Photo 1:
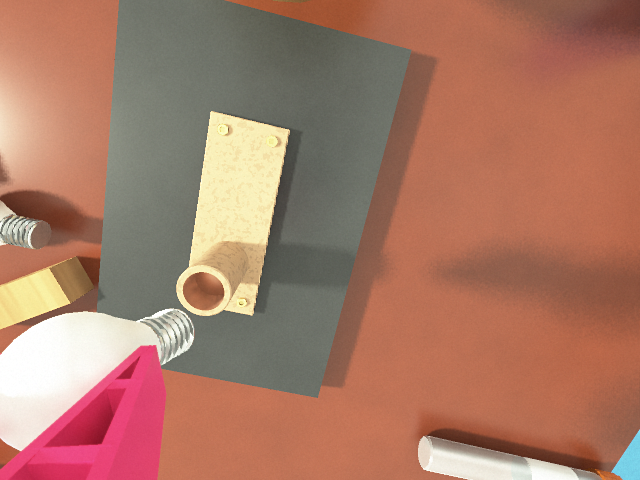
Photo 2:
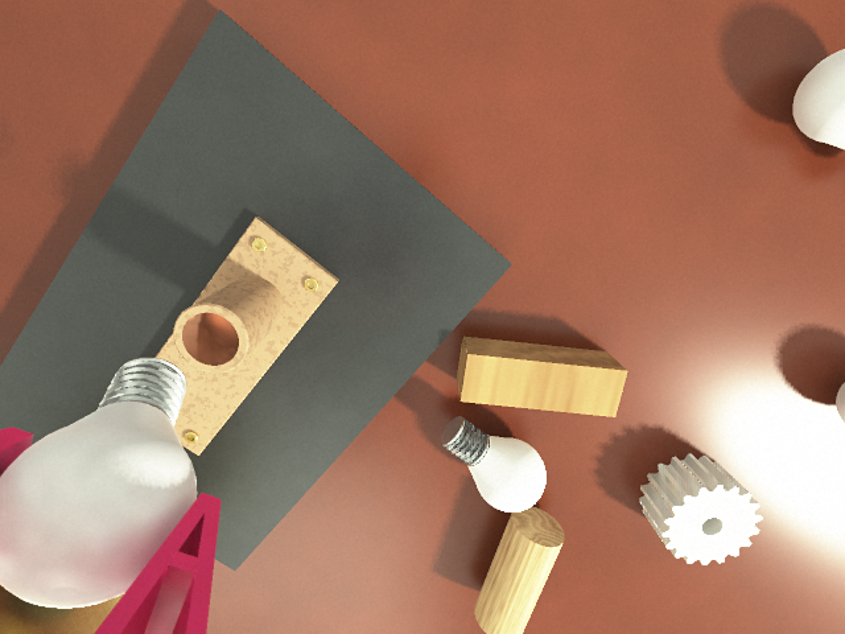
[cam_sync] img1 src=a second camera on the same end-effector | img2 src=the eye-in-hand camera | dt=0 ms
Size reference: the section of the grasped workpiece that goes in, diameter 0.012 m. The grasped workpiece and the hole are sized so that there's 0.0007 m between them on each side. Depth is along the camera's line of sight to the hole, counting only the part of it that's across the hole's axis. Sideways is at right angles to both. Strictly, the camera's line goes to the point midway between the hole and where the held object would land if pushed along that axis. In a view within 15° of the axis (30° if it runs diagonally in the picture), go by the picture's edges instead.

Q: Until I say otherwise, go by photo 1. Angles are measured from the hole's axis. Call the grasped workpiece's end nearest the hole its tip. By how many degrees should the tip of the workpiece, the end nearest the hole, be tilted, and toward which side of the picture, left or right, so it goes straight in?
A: 18° to the left
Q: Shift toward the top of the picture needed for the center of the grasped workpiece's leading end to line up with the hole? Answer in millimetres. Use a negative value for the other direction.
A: 0
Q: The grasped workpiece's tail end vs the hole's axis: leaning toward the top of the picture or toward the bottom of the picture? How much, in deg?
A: 9° up
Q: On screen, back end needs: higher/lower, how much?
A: Lower, 9°
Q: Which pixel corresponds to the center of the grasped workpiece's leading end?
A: (176, 329)
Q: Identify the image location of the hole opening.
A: (203, 291)
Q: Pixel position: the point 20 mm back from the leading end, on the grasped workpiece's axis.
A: (107, 363)
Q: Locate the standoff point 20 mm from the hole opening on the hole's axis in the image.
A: (180, 321)
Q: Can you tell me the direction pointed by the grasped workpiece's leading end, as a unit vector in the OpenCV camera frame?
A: [0.30, -0.09, 0.95]
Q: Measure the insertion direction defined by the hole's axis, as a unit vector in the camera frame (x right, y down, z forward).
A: [-0.01, -0.26, 0.97]
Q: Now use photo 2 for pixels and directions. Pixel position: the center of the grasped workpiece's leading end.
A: (152, 380)
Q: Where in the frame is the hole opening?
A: (210, 339)
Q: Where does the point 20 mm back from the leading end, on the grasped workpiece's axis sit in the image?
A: (116, 467)
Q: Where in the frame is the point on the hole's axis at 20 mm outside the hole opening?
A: (165, 374)
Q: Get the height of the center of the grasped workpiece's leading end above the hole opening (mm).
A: 24
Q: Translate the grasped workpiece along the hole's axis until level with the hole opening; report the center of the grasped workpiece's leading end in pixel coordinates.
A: (209, 337)
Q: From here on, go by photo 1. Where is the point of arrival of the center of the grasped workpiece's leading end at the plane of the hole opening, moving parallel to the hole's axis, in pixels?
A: (205, 292)
